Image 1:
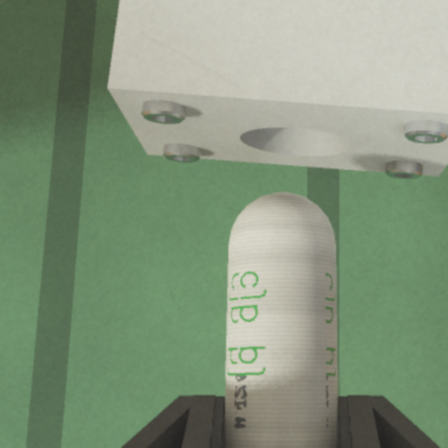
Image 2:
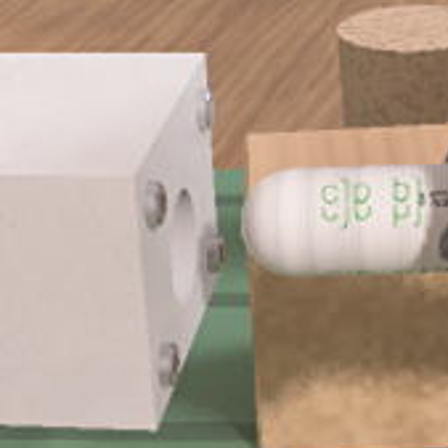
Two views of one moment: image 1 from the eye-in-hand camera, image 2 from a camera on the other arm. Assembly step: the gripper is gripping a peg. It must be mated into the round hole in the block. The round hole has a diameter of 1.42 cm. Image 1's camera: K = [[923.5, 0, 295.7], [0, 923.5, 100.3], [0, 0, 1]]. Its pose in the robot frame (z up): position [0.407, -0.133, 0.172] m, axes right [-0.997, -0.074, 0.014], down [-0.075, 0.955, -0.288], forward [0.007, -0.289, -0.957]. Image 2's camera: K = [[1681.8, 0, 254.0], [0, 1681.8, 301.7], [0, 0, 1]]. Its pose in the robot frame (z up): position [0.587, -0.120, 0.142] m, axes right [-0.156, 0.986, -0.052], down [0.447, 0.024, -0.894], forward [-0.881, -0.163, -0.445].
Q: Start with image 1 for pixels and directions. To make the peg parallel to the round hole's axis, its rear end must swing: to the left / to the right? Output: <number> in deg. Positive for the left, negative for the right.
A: +4

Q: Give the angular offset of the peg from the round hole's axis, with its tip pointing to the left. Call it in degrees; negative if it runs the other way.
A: +4

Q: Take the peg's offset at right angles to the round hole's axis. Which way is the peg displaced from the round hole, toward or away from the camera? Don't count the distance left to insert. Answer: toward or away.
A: toward

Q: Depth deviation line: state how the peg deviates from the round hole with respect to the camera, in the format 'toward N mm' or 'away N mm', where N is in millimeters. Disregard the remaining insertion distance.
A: toward 3.7 mm

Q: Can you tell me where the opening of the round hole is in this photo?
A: (295, 142)

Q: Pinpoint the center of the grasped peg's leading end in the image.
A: (282, 194)

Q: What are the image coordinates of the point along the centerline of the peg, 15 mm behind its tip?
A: (281, 322)

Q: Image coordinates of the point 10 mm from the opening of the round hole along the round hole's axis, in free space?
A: (289, 220)

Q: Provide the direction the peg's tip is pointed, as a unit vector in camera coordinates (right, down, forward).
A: [0.00, -0.95, 0.30]

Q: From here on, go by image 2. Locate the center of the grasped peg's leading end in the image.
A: (241, 224)

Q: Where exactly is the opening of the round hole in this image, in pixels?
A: (183, 247)

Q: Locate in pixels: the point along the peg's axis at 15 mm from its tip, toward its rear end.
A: (369, 220)

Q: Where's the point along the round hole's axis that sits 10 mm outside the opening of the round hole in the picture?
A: (266, 249)

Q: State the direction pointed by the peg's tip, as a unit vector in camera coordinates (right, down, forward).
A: [-0.99, 0.02, 0.11]

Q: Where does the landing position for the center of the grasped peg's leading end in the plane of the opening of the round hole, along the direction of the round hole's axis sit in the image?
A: (179, 223)

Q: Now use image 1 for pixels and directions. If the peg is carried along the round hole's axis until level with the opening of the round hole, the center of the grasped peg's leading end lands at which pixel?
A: (287, 134)

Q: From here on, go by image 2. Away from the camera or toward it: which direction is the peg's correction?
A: Away from the camera.
